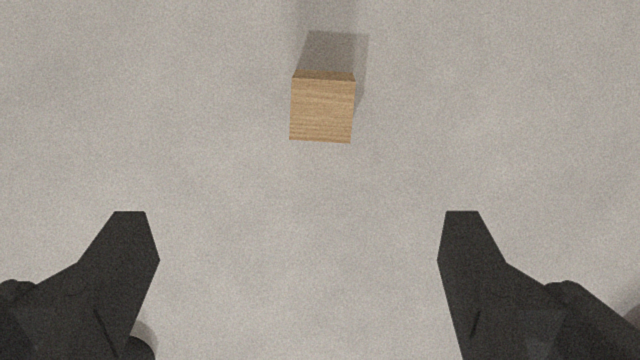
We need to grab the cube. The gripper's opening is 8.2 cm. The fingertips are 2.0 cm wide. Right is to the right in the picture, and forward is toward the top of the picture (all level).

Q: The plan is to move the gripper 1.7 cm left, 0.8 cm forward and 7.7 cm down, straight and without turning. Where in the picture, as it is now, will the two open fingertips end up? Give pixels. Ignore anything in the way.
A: (174, 136) and (363, 135)

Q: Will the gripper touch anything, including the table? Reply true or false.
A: false
